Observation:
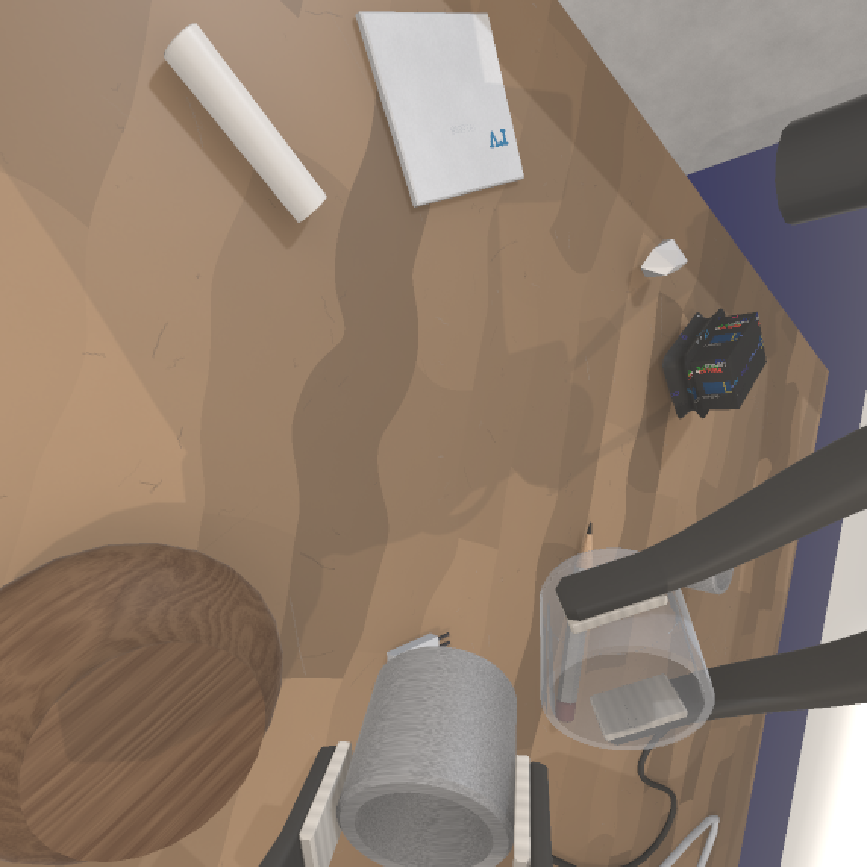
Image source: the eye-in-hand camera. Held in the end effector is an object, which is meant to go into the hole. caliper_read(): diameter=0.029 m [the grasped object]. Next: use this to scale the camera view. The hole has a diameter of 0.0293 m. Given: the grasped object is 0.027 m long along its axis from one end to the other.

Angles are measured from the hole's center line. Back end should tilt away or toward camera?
away
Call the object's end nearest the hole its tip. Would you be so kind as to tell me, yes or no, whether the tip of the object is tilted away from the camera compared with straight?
Yes
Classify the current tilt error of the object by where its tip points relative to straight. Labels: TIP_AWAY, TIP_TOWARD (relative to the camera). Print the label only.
TIP_AWAY
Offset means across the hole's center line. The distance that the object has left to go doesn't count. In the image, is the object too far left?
Yes
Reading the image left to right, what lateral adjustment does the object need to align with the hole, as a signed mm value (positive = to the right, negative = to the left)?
+35.5 mm
